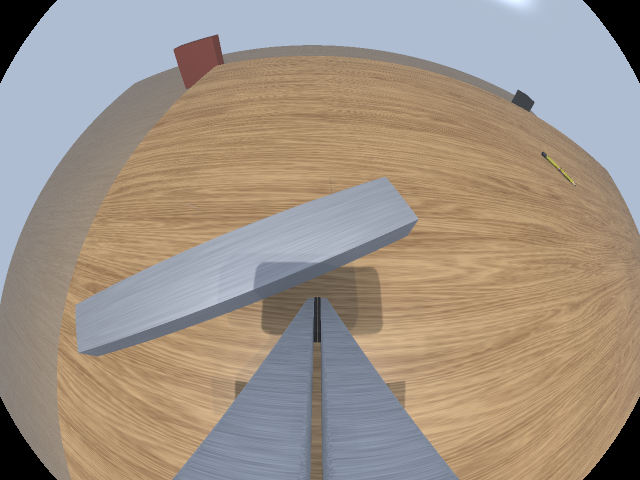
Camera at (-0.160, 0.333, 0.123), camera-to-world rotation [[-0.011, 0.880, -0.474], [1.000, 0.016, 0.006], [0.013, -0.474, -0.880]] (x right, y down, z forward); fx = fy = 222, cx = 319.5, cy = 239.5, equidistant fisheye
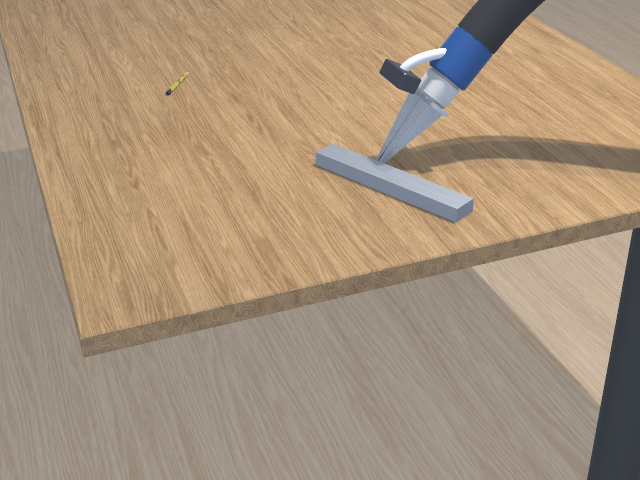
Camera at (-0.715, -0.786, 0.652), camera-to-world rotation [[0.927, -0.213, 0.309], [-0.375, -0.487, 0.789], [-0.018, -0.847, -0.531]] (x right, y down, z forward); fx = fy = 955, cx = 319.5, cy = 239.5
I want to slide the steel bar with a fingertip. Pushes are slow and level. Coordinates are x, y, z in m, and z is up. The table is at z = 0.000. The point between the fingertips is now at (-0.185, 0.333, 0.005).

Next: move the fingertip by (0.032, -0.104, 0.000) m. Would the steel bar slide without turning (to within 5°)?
Yes.

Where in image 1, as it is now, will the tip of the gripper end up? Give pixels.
(150, 335)
